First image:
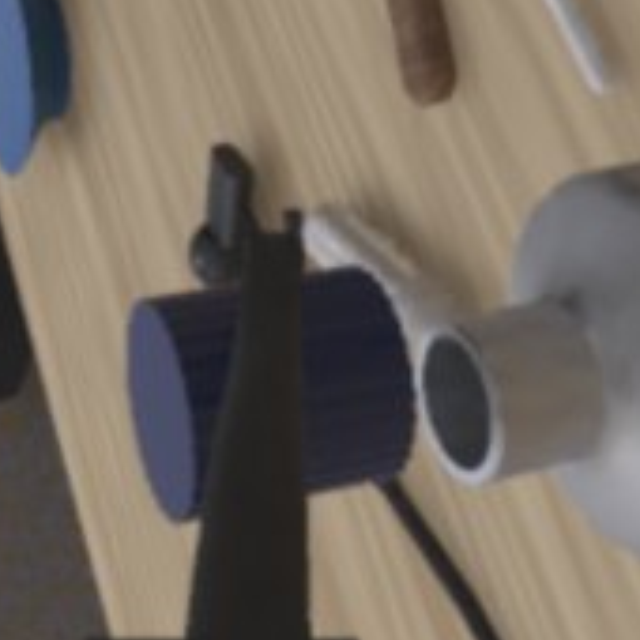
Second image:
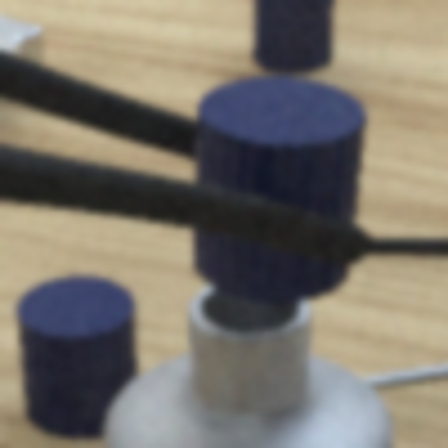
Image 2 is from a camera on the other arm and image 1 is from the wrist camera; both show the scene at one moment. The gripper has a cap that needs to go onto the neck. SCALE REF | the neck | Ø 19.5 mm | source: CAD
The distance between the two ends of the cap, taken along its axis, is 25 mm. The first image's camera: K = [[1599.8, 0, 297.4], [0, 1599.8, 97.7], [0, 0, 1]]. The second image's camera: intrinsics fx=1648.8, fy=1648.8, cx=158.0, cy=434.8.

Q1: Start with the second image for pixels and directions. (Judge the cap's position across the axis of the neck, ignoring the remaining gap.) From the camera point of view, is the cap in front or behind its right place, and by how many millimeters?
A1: In front, 5 mm
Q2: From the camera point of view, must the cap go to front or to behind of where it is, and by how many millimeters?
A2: To behind, 5 mm
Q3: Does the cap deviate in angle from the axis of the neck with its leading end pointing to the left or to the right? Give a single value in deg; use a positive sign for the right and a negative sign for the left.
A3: -3
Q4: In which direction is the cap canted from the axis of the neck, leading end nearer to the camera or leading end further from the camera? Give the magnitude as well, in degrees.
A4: nearer, 1 degree
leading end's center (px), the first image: (369, 370)
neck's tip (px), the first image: (455, 403)
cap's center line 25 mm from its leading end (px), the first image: (159, 410)
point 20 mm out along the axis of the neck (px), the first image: (300, 439)
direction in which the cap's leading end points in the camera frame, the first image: [0.92, -0.11, 0.37]
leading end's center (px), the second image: (271, 263)
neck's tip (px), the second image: (249, 307)
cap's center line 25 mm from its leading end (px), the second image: (282, 110)
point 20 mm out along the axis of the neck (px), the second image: (250, 193)
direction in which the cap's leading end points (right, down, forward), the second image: [-0.02, 0.82, 0.57]
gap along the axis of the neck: 11 mm
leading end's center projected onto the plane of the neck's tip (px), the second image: (270, 324)
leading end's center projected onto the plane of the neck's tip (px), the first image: (452, 352)
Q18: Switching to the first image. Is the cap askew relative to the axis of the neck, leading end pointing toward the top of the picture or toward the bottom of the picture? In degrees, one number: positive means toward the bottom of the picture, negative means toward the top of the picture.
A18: 2
